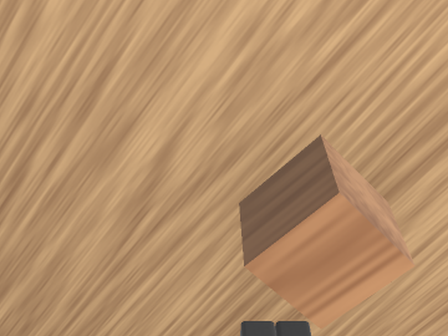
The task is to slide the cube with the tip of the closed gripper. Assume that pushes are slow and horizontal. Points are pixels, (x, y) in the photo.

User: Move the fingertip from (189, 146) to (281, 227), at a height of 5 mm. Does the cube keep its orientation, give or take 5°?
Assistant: No.
